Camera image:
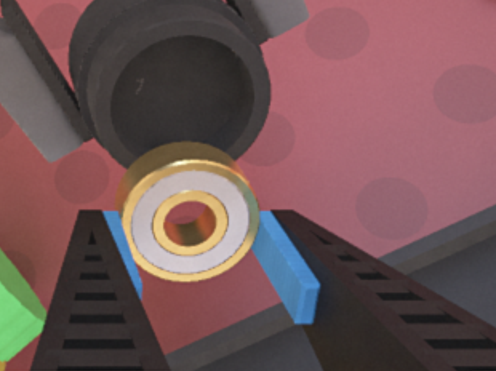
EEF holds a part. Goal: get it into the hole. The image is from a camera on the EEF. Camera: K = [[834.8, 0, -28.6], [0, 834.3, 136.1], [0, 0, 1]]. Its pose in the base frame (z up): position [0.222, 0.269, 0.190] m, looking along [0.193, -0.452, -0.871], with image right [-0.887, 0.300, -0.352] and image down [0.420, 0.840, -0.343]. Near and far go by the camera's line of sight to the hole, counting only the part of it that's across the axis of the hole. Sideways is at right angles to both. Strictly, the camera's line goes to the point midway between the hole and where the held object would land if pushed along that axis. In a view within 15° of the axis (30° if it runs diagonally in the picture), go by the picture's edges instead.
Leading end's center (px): (181, 202)
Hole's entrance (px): (182, 104)
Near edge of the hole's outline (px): (151, 44)
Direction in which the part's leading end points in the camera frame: [0.04, -0.40, 0.92]
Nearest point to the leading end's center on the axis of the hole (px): (182, 105)
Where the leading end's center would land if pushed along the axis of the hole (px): (180, 200)

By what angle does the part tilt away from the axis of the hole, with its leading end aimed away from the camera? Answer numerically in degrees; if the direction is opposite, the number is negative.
1

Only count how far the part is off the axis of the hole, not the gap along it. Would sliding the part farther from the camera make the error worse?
Yes

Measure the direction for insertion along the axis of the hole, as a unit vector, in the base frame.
[0.00, -0.75, -0.67]

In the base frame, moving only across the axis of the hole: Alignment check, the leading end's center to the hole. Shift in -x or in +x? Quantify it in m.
-x, 0.0063 m

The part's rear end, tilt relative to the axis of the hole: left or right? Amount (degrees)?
Left, 1°
